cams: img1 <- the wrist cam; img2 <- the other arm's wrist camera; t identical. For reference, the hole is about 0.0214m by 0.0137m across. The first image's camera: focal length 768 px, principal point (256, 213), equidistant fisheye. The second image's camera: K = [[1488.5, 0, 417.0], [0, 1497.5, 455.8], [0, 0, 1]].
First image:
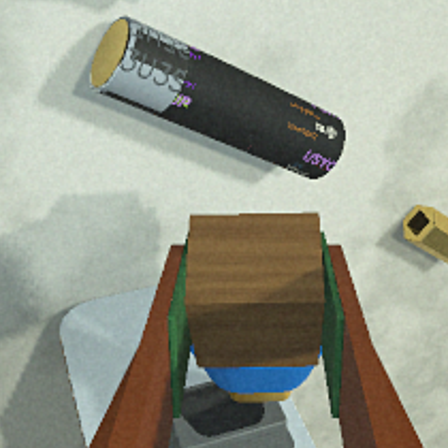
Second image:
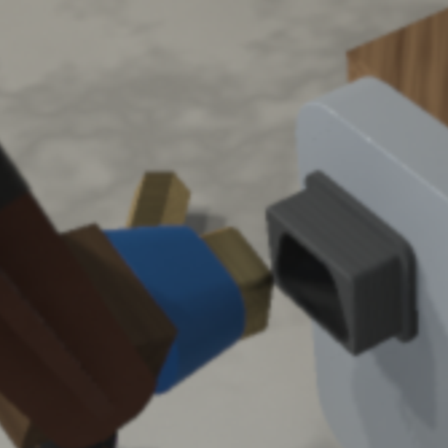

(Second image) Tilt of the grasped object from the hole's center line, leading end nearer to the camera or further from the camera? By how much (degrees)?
Further, 14°
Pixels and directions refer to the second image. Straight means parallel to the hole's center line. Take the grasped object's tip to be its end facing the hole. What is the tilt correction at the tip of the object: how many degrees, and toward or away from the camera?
14° toward the camera
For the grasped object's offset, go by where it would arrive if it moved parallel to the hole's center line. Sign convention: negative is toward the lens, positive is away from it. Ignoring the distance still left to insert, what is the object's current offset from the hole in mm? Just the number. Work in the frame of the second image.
5.6
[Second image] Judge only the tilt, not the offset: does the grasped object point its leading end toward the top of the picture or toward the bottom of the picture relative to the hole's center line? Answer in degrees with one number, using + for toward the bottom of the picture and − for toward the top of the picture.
5
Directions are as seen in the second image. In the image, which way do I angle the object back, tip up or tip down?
Tip up
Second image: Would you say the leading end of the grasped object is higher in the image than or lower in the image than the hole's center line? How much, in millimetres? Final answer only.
Higher, 6.5 mm
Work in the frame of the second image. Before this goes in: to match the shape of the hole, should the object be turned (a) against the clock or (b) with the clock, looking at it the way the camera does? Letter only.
a
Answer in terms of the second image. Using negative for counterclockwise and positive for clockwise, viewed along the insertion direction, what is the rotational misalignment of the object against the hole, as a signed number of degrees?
+20°
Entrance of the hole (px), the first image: (223, 406)
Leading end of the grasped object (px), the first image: (260, 379)
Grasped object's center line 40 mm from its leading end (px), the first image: (255, 286)
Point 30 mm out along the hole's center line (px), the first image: (219, 316)
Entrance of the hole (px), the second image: (309, 282)
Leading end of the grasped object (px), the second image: (244, 271)
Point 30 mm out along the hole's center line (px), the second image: (158, 358)
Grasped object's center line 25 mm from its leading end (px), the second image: (124, 312)
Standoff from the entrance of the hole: 7.4 mm
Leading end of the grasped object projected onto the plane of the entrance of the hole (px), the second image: (280, 253)
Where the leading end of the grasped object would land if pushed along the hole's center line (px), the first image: (259, 400)
